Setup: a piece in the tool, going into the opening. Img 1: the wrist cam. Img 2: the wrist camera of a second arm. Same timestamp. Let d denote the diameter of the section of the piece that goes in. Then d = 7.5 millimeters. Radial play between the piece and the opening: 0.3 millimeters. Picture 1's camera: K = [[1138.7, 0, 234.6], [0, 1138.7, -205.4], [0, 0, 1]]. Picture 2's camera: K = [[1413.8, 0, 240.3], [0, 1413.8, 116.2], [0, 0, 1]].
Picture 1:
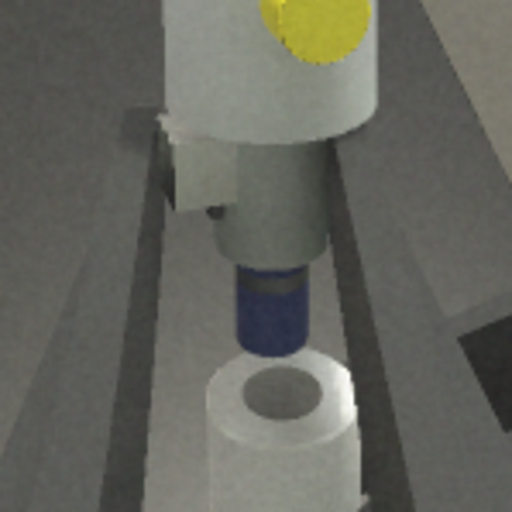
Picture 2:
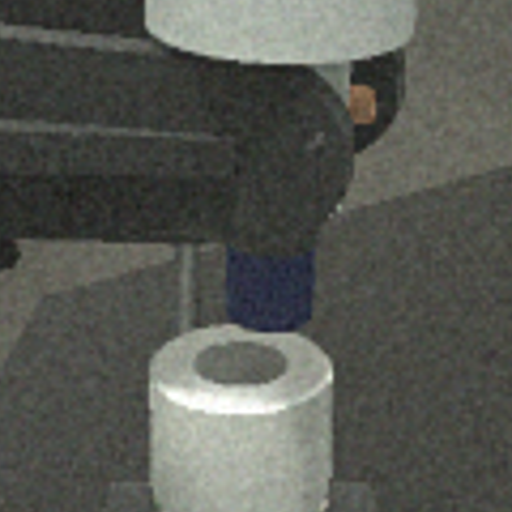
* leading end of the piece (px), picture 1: (272, 336)
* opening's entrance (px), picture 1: (282, 392)
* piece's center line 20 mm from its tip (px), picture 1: (270, 149)
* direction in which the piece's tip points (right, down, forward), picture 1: [0.01, 0.99, 0.13]
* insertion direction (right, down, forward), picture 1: [0.03, 0.99, 0.16]
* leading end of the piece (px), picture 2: (268, 313)
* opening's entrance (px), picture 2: (240, 363)
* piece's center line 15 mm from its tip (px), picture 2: (274, 146)
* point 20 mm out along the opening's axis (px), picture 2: (240, 140)
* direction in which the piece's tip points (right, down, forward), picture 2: [-0.03, 0.94, 0.34]
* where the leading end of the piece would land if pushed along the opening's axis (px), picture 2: (268, 362)
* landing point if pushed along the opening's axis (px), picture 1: (273, 378)
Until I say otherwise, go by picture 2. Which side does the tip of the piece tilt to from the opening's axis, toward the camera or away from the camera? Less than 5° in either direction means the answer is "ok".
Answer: ok
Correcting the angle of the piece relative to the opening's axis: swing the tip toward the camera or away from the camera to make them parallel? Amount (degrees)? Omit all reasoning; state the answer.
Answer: 2° toward
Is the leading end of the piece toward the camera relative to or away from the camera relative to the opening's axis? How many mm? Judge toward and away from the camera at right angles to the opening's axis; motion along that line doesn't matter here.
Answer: 0 mm
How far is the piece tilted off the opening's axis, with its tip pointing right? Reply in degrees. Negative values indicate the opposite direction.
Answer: -2
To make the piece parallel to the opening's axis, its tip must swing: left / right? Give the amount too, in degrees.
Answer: 2° right
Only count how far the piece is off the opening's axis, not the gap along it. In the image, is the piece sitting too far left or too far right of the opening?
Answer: Right
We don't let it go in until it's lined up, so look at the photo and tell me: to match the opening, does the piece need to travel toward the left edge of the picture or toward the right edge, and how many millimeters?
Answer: Toward the left edge, 2 mm
